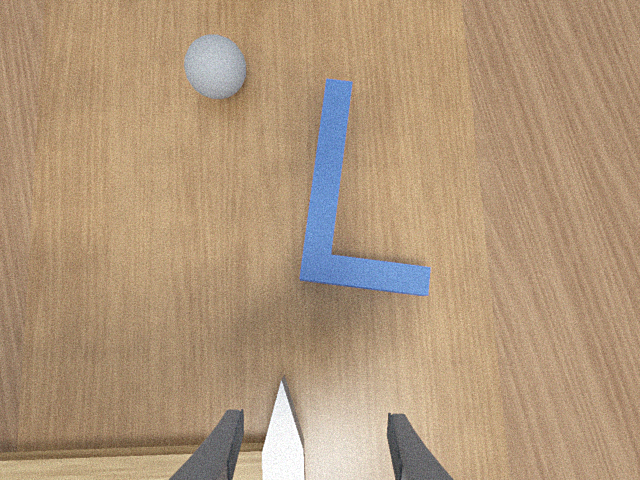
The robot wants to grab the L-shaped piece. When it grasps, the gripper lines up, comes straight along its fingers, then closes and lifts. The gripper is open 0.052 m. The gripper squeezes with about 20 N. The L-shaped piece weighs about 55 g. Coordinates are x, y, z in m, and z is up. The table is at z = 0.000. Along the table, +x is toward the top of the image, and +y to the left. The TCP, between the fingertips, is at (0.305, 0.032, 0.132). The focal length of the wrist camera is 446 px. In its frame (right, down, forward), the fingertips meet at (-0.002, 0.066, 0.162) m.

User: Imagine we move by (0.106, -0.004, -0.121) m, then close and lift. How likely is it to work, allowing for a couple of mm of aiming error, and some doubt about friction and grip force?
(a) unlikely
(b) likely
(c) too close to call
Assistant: b
